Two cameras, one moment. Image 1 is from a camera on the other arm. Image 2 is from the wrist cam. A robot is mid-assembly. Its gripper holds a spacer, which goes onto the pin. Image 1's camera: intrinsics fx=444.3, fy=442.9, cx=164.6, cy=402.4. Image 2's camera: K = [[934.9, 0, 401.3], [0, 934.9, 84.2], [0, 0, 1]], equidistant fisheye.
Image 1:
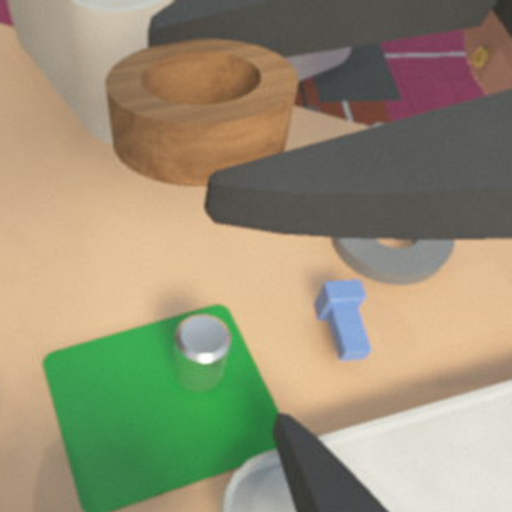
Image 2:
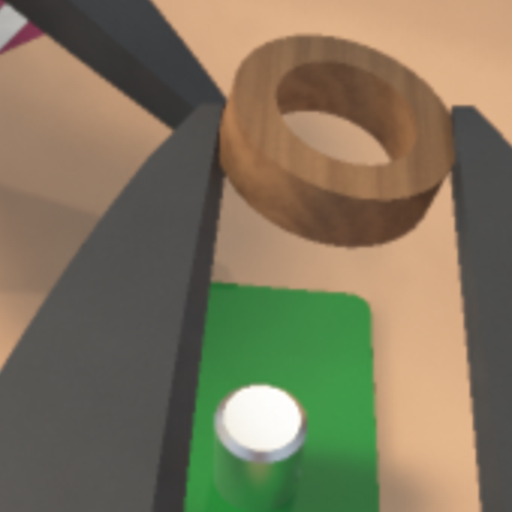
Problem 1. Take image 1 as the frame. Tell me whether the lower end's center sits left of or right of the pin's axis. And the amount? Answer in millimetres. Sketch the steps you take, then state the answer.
Lower end at (198, 138), pin at (203, 335)
Gap along the axis ≈ 75.2 mm
Pushed straight on, it lands at (183, 326)
Its miss has a component of 20.3 px left
Scale that way ≈ 2.67 px/mm
Offset = 20.3 / 2.67 = 7.6 mm
Answer: Left, 7.6 mm
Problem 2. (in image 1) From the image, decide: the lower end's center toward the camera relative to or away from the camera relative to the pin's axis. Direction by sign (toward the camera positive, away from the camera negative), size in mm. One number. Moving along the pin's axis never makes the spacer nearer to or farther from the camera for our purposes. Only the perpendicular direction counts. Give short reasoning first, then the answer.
Image 1: lower end at (198, 138), pin at (203, 335)
Image 2: lower end at (326, 160), pin at (261, 417)
Let g be the gap along the axis, d the offset away from image 1's camera, and s the offset to the right in image 1
s ≈ -7.6 mm
In image 1 it looks 42.5 mm out along the axis: 0.54 g + 0.84 d + 0.04 s = 42.5
In image 2 it looks 43.9 mm out along the axis: 0.52 g - 0.33 d - 0.79 s = 43.9
Solving: g = 74.7 mm, d = 2.9 mm
Answer: -2.9
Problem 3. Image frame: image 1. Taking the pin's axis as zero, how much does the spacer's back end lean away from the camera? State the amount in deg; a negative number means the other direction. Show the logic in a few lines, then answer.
If it were straight, the spacer would be seen about 54° from end-on
It's seen about 64° from end-on
Its back end leans 64 - 54 = 10° away from the camera, so its lower end points toward the camera
Answer: +10
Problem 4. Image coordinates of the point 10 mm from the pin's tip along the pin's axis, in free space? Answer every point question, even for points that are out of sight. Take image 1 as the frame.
(205, 319)
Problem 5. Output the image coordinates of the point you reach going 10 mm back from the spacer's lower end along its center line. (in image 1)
(200, 86)
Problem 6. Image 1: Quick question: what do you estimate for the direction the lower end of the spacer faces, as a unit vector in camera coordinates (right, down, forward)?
[0.03, 0.55, 0.84]
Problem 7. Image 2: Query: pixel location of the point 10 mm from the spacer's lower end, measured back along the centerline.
(344, 118)
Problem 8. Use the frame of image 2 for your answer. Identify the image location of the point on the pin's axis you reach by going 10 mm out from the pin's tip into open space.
(264, 394)
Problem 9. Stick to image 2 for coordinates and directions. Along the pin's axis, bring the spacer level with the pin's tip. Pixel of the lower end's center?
(288, 399)
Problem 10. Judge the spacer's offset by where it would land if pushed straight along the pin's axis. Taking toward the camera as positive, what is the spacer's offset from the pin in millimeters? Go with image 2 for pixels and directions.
-6.0 mm
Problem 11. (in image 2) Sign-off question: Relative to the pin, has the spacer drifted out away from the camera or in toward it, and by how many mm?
Out away from the camera, 6.0 mm
